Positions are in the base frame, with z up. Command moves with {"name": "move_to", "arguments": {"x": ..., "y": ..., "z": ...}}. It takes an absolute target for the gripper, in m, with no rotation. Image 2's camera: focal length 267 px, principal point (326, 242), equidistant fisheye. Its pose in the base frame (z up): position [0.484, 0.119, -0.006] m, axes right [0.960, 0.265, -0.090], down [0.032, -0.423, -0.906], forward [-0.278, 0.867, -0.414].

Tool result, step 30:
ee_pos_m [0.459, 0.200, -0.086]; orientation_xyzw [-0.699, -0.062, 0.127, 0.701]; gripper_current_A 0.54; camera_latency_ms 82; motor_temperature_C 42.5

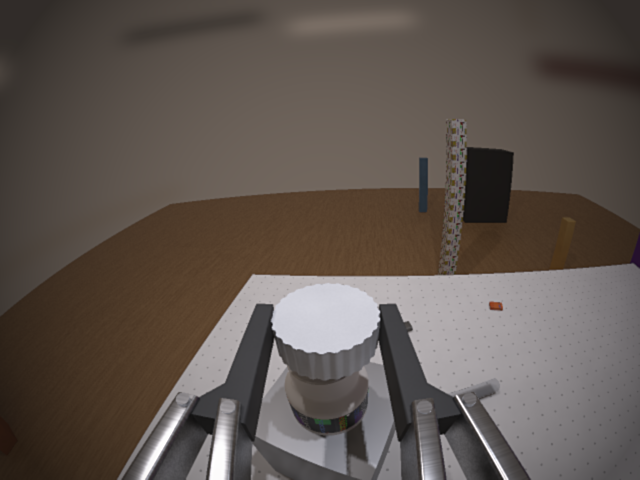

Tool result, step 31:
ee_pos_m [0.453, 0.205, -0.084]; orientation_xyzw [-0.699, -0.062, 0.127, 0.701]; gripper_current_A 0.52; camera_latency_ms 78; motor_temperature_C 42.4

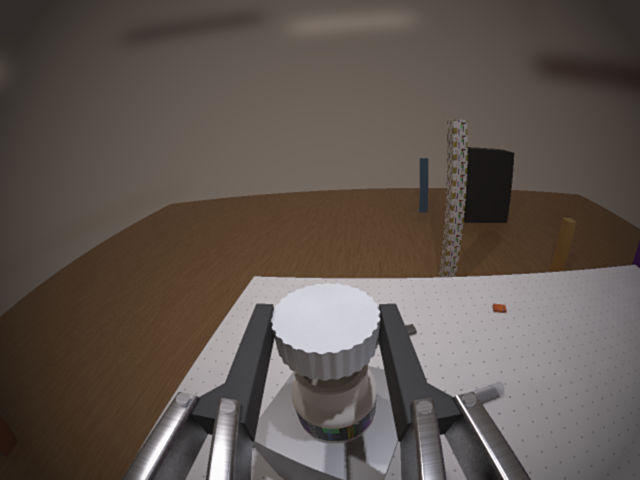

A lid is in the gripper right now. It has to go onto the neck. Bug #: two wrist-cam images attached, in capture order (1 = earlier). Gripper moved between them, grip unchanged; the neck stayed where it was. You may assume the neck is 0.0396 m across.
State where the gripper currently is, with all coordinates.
[0.453, 0.205, -0.084]
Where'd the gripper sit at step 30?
[0.459, 0.200, -0.086]
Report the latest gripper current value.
0.52 A
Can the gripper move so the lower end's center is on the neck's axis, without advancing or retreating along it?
{"name": "move_to", "arguments": {"x": 0.452, "y": 0.209, "z": -0.084}}
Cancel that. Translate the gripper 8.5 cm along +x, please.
{"name": "move_to", "arguments": {"x": 0.538, "y": 0.205, "z": -0.084}}
